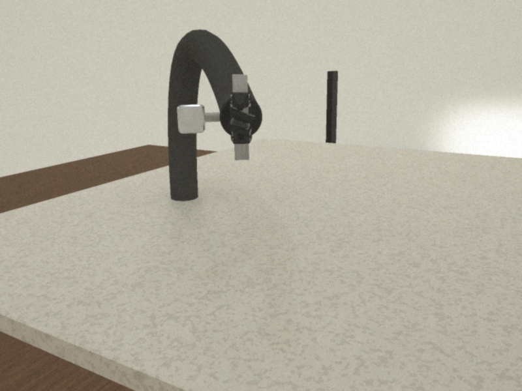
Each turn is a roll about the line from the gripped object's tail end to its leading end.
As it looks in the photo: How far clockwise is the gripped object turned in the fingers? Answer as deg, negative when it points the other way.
19.3
